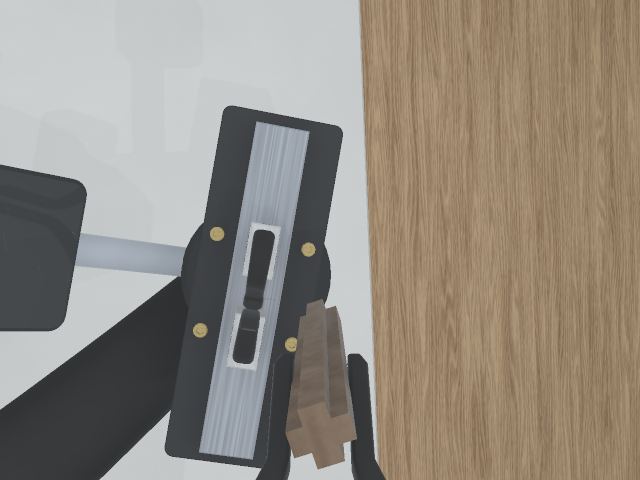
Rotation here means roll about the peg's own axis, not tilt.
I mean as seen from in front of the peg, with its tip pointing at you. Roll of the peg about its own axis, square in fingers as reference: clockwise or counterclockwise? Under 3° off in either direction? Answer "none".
Clockwise
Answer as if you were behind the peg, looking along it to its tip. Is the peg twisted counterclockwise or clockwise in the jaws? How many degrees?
Counterclockwise, 18.1°
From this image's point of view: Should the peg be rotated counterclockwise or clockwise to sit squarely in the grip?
Clockwise
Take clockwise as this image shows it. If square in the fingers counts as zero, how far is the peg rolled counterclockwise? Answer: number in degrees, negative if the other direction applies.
18.1
